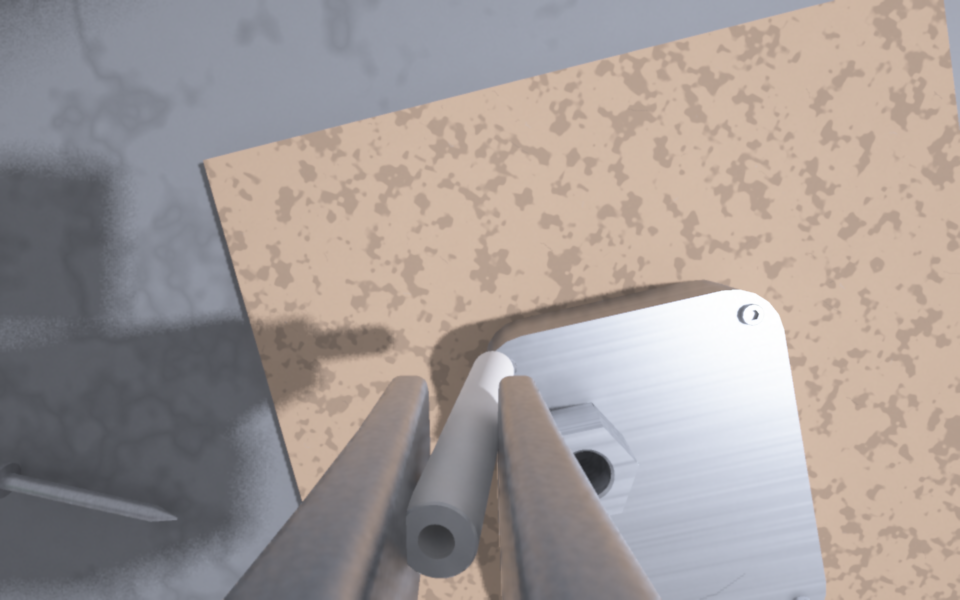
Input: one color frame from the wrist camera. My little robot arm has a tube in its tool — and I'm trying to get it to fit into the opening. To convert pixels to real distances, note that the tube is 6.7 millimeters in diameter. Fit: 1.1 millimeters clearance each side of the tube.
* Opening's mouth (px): (586, 475)
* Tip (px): (493, 371)
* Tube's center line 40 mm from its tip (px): (454, 486)
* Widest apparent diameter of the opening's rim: 50 px
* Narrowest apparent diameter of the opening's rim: 47 px
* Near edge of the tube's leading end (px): (489, 351)
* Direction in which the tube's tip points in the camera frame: [0.11, -0.15, 0.98]
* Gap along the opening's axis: 5.9 mm
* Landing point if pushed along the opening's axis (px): (493, 362)
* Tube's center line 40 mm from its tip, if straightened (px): (487, 481)

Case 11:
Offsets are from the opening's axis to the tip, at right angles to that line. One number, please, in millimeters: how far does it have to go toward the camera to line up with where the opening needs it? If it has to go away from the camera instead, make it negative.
-23.4 mm

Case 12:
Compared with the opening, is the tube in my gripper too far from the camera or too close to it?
It's too close to the camera.

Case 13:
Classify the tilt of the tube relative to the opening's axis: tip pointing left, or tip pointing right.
Right

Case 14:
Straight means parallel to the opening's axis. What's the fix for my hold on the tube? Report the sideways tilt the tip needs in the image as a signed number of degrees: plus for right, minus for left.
-5°

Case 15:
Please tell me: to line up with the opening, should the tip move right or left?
Right

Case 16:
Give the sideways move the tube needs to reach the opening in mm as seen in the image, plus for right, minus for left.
+12.2 mm
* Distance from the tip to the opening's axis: 26.3 mm
